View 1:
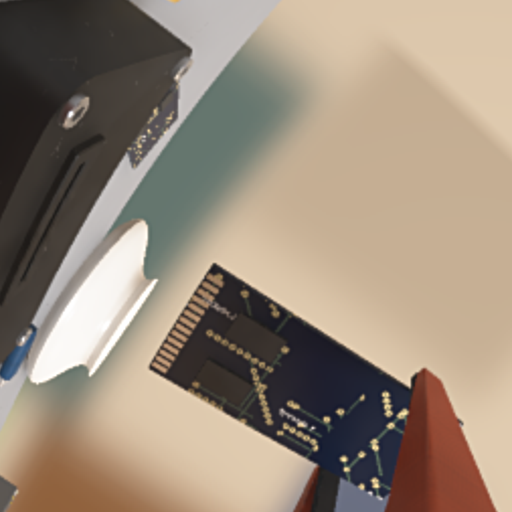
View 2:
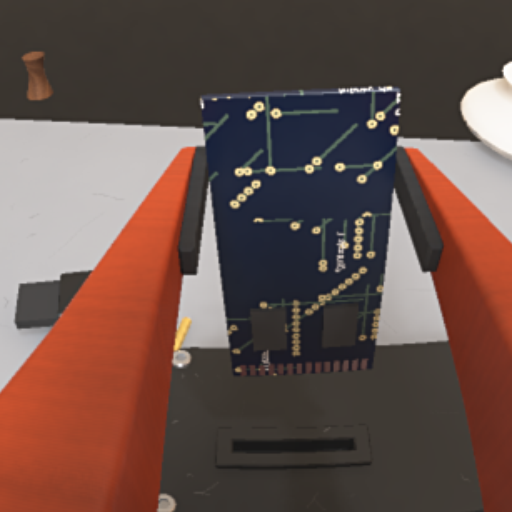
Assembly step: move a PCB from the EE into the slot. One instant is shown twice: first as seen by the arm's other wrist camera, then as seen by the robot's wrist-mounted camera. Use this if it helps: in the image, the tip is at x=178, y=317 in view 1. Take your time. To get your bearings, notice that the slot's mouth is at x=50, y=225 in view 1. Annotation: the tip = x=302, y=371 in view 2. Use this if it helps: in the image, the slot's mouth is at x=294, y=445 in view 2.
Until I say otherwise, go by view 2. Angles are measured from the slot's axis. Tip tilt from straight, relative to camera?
3° toward the camera.

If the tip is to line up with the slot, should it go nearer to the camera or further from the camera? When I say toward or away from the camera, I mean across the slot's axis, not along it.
Nearer

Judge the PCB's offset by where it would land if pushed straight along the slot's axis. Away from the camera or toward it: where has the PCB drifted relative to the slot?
Away from it

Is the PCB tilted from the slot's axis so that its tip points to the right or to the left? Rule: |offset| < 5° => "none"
none

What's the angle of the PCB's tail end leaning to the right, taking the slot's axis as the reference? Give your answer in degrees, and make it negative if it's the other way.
-4
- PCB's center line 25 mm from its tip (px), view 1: x=277, y=378
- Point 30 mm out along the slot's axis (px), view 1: x=161, y=311
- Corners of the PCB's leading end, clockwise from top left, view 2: x=233, y=371, x=371, y=364, x=372, y=369, x=233, y=376
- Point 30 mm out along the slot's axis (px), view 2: x=301, y=386
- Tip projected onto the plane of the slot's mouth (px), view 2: x=294, y=440
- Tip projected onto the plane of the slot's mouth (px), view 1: x=53, y=223

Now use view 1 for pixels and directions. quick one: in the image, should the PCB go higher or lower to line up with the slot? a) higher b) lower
b

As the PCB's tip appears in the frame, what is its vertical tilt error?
Tip tilted down

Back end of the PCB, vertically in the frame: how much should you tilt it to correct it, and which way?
5°, down
